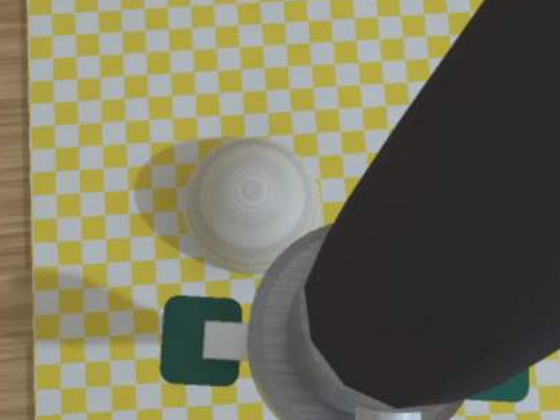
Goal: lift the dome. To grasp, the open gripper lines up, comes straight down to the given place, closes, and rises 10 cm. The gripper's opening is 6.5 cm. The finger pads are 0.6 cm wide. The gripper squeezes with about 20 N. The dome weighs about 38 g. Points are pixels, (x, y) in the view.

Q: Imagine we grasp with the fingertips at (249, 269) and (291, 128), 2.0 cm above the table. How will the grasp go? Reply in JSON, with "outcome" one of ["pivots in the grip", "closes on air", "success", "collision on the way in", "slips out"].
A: {"outcome": "slips out"}
